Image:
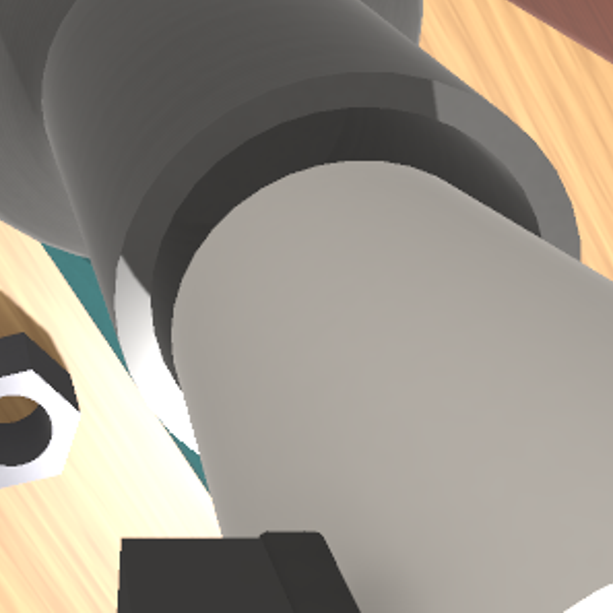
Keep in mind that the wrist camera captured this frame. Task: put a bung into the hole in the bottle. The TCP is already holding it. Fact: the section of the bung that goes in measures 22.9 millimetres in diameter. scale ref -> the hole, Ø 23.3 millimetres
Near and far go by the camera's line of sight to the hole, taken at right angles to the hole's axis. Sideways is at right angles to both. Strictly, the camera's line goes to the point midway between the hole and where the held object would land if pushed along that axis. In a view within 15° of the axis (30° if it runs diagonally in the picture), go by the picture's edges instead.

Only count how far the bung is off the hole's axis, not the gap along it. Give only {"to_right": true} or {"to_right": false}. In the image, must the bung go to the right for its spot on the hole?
{"to_right": true}

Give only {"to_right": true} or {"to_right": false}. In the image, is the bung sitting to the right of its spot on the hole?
{"to_right": false}

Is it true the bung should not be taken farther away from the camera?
No

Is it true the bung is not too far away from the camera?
Yes

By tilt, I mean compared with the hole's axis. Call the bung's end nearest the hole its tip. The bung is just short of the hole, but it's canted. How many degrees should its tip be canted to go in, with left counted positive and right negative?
-2°

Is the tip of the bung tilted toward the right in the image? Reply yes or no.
no
